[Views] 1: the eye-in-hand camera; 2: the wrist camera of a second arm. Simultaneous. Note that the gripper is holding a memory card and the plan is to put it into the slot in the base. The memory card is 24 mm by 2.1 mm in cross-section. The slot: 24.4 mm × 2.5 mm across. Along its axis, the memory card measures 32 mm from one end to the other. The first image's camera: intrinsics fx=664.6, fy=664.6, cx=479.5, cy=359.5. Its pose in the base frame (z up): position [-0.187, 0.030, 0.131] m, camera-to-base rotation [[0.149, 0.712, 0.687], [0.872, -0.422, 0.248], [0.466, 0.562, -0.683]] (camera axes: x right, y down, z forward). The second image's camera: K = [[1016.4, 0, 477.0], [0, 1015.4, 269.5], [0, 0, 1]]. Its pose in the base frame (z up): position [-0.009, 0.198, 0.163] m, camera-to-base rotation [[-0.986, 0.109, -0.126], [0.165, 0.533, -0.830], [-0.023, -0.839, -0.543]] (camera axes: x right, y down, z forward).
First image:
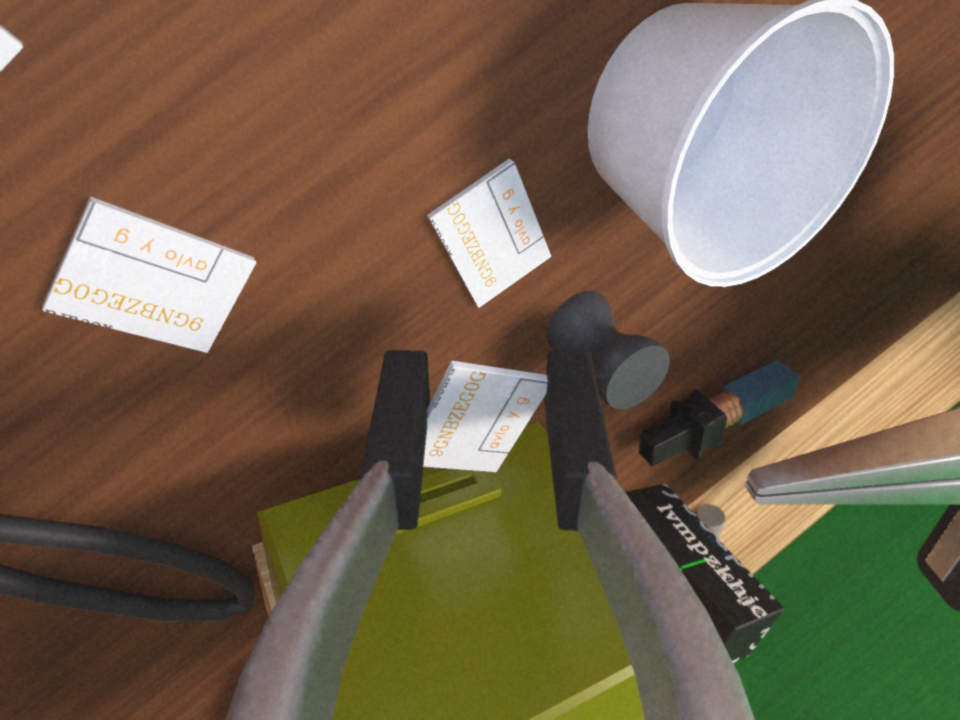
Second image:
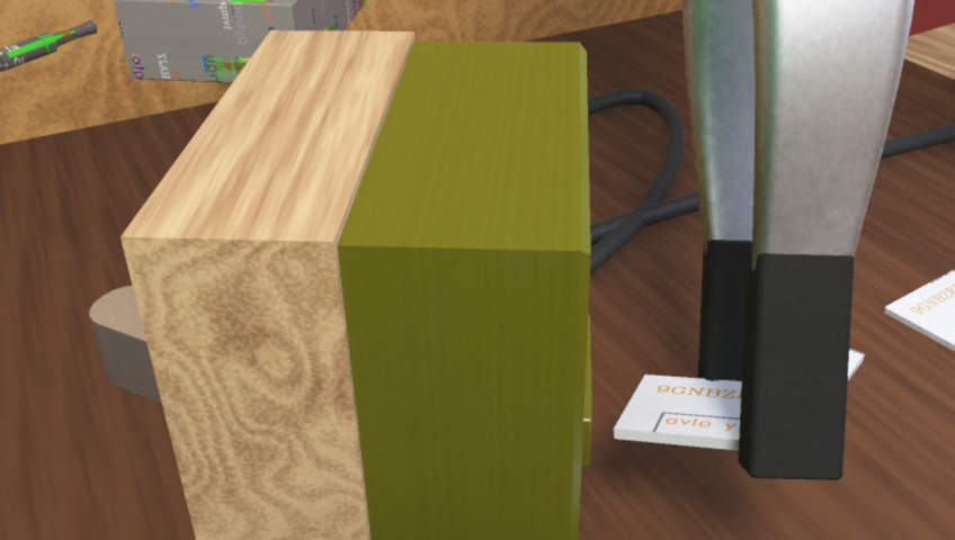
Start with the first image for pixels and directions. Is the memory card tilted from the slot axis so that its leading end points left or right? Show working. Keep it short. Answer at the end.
Leading end at (450, 465)
30 mm back along its center line: (500, 377)
If it were straight, that would be at (456, 367)
The difference has a component of 44.3 px right
At about 4.66 px/mm, that's 44.3 / 4.66 = 9.5 mm
Its back end leans asin(9.5 / 30) = 18° that way, so its leading end points left
Answer: Left

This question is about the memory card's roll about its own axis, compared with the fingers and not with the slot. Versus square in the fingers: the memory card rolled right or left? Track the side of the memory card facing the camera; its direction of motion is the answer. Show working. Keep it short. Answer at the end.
Across its leading end, its midline runs from (403, 461) to (494, 469)
Square in the fingers, that would run from (403, 452) to (496, 478)
So it's rolled about 14° right
Answer: Right

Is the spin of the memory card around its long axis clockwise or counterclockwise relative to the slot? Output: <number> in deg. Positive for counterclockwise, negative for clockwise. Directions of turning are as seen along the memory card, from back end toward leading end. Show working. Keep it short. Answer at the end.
Across its leading end, its midline runs from (403, 461) to (494, 469)
Matched to the slot, that would run from (406, 471) to (491, 460)
So it's rolled about 14° clockwise
Answer: -14

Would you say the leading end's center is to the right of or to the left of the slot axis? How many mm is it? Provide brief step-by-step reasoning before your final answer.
Leading end at (450, 465), slot at (429, 493)
Gap along the axis ≈ 7.6 mm
Pushed straight in, it lands at (449, 487)
Its miss has a component of 19.1 px right
Scale that way ≈ 4.07 px/mm
Offset = 19.1 / 4.07 = 4.7 mm
Answer: Right, 4.7 mm

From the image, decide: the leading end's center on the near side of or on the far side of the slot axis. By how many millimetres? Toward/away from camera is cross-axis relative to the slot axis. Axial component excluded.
Far side, 2.4 mm

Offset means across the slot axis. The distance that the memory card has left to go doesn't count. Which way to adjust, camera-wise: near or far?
Near.
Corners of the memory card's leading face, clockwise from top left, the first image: (402, 458), (493, 465), (495, 472), (404, 465)
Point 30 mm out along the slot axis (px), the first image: (433, 401)
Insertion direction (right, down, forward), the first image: [-0.07, 0.79, 0.60]
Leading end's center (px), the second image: (629, 404)
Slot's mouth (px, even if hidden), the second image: (589, 386)
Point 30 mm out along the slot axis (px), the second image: (743, 391)
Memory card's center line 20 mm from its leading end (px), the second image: (734, 413)
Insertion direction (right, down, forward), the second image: [-1.00, -0.02, 0.08]
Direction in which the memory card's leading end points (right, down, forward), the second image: [-0.92, -0.03, 0.39]
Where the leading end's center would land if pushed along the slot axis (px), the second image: (590, 403)

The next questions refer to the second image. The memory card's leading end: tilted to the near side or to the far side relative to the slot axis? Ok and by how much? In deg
Far side, 18°

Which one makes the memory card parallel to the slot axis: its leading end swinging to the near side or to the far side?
Near side
